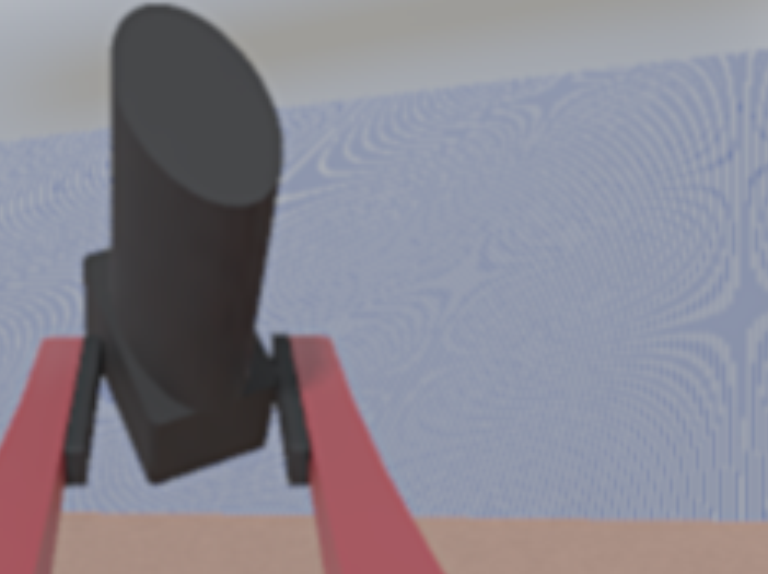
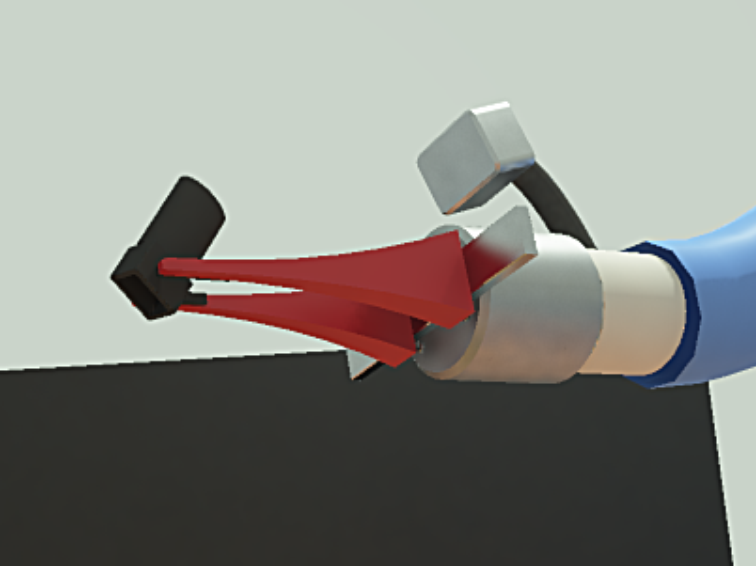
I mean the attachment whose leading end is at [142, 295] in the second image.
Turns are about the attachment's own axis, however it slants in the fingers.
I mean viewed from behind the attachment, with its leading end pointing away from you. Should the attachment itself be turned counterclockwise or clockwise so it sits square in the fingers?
Clockwise
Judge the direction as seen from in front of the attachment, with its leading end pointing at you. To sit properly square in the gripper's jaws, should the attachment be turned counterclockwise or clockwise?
Counterclockwise
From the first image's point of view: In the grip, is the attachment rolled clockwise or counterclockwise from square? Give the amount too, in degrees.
21.8° counterclockwise
